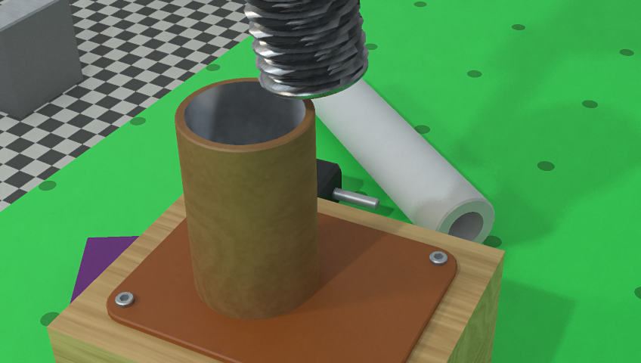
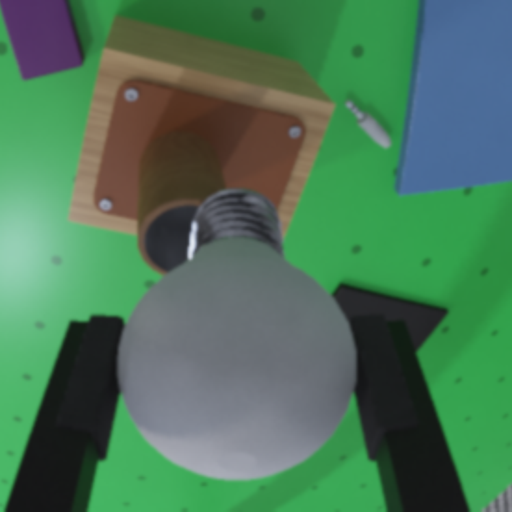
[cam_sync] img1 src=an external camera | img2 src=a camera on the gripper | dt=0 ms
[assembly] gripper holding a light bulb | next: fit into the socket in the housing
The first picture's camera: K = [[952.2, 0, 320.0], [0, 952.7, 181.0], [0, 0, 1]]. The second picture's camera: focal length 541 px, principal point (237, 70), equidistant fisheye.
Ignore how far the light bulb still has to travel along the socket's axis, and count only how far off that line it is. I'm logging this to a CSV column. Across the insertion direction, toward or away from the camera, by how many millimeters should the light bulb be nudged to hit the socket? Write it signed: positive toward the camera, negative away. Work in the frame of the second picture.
-8

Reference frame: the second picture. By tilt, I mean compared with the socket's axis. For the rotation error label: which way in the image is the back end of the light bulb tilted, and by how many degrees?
Left, 9°

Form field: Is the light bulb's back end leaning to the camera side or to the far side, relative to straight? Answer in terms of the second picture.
The back end leans 2° to the camera side.

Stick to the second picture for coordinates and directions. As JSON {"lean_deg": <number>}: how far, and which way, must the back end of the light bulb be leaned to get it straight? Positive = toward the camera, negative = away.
{"lean_deg": -2}

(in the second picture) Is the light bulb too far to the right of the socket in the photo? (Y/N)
Y
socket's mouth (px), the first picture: (244, 111)
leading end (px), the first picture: (314, 73)
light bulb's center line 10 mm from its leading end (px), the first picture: (307, 34)
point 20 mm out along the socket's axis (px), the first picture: (239, 31)
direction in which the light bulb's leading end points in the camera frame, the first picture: [0.16, 0.82, 0.55]
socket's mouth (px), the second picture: (188, 242)
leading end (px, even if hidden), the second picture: (237, 223)
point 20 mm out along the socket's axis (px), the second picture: (193, 282)
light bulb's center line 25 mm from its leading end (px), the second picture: (237, 275)
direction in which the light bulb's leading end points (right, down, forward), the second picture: [0.00, -0.30, 0.95]
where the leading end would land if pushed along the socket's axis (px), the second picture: (234, 213)
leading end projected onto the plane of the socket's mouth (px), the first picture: (315, 94)
